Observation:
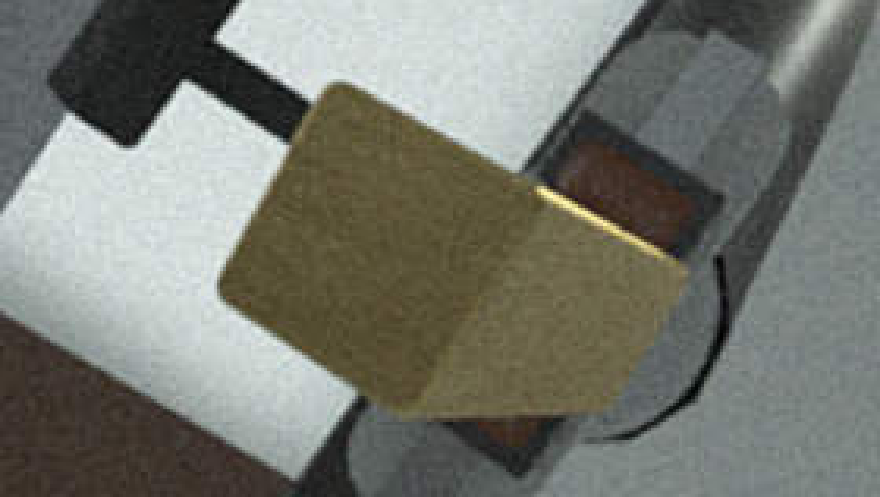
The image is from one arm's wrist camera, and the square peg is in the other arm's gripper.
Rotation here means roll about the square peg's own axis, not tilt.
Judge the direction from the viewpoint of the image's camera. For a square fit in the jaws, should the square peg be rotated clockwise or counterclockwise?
Clockwise
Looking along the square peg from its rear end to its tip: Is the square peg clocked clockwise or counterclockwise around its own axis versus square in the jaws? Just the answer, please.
Clockwise
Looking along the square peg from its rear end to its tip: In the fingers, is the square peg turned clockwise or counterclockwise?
Clockwise
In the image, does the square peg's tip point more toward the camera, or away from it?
Toward
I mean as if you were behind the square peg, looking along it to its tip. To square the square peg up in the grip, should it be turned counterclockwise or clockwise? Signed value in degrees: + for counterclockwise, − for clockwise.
4.0
